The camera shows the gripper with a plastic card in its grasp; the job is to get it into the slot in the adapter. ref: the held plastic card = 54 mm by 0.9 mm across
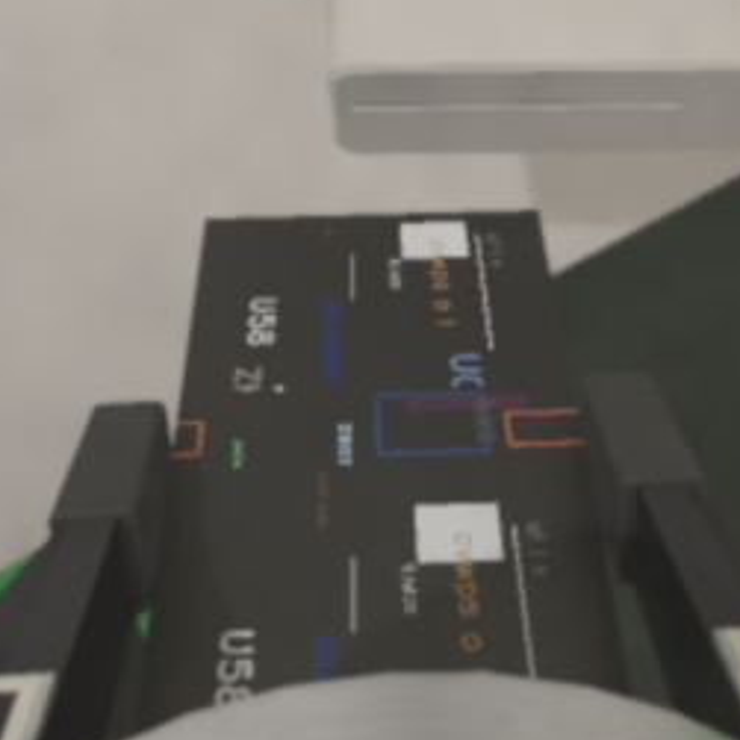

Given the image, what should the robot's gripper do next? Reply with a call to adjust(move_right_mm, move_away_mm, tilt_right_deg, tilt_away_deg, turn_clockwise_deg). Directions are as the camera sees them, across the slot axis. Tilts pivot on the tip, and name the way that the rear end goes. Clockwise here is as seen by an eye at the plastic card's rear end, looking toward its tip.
adjust(24.4, -0.4, -3, 26, 0)
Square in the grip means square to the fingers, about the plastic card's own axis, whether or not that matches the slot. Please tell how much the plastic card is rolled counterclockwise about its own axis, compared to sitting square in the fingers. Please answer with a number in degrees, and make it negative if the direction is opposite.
-1
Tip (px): (372, 215)
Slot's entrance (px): (517, 105)
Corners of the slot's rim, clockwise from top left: (359, 105), (676, 102), (674, 106), (359, 109)
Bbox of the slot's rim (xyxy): [359, 102, 676, 109]
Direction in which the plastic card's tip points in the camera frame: [-0.04, -0.67, 0.74]
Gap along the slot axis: 18.6 mm
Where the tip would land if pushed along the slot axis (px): (371, 112)
